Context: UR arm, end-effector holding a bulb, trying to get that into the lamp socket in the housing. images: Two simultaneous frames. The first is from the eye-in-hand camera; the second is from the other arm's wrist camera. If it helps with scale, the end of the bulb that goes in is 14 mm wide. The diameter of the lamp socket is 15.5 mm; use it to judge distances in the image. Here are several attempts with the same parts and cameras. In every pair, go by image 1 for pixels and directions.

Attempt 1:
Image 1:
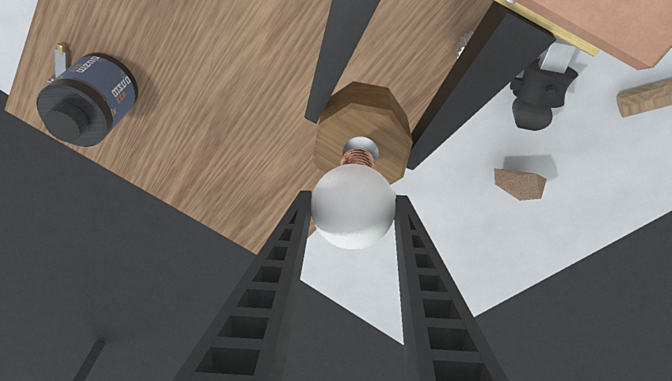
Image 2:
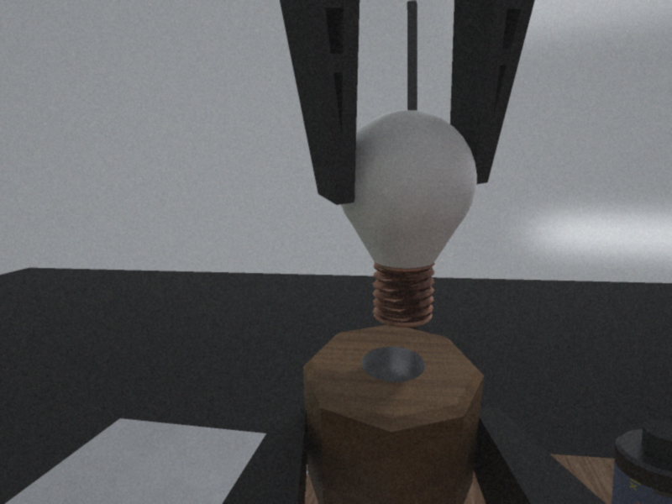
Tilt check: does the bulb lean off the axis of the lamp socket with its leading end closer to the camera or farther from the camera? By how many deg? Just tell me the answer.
Closer, 5°
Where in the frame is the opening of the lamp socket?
[360, 153]
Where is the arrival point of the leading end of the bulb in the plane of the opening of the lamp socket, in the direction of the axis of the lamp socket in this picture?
[358, 148]
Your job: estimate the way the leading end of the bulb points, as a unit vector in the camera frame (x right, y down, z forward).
[0.10, -0.54, 0.84]

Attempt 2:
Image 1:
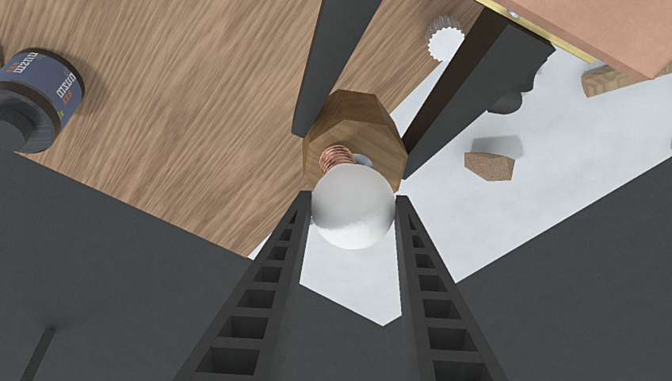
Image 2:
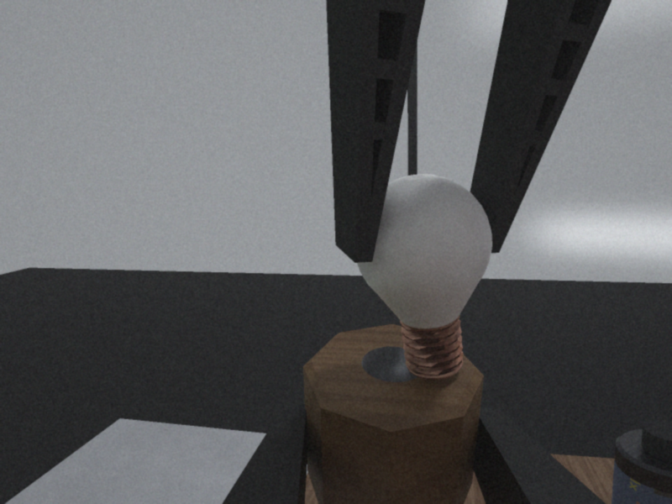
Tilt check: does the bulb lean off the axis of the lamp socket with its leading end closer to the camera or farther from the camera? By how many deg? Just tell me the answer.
Closer, 6°
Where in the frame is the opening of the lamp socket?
[354, 170]
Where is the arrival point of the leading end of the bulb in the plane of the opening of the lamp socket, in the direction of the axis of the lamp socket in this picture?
[335, 157]
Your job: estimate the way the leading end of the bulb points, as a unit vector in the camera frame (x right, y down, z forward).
[-0.19, -0.58, 0.79]
